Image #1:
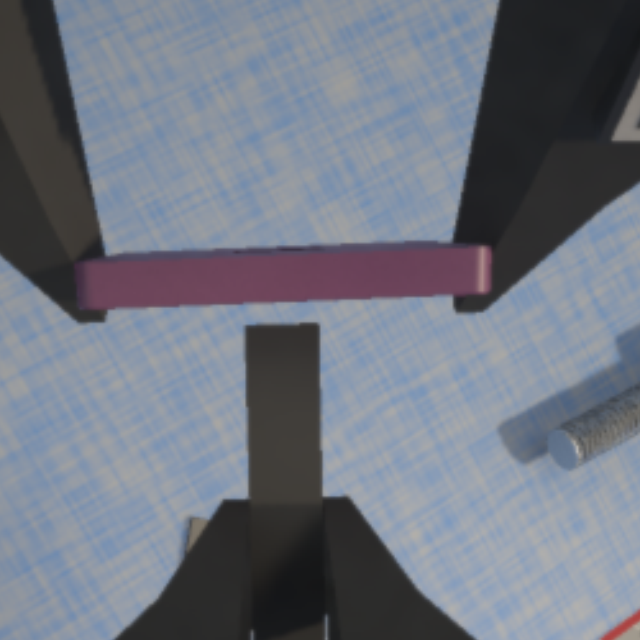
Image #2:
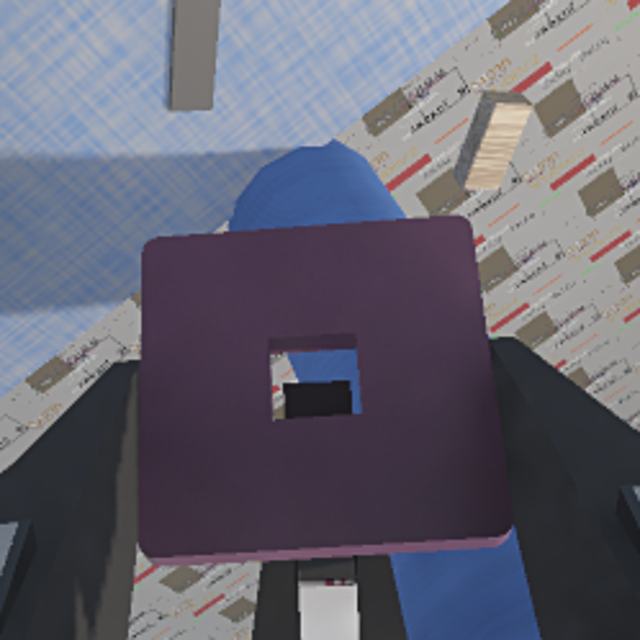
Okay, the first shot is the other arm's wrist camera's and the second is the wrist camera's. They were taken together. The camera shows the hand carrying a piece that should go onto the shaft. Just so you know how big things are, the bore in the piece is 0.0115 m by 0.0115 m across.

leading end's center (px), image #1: (280, 289)
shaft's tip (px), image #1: (281, 327)
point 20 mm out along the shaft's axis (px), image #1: (277, 169)
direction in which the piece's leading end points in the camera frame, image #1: [0.04, 0.95, 0.30]
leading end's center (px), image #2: (316, 390)
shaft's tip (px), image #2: (317, 409)
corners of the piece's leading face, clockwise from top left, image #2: (148, 256), (466, 233), (510, 546), (145, 569)
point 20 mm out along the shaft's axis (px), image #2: (312, 318)
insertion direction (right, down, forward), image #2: [0.06, 0.58, 0.81]
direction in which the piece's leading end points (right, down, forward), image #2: [0.07, 0.41, 0.91]
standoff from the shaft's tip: 4.8 mm
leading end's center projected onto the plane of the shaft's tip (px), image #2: (317, 410)
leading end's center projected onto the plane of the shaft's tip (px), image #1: (281, 327)

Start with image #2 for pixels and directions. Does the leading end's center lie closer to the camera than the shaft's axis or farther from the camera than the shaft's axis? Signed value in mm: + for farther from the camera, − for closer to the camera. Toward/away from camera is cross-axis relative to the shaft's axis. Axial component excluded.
-0.2

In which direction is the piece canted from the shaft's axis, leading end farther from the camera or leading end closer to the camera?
farther

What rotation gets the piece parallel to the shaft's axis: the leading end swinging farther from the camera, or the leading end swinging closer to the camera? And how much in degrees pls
closer, 11°

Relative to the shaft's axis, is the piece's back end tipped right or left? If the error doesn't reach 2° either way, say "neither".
neither

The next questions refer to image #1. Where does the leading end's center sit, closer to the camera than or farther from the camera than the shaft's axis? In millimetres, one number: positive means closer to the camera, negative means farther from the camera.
0.2
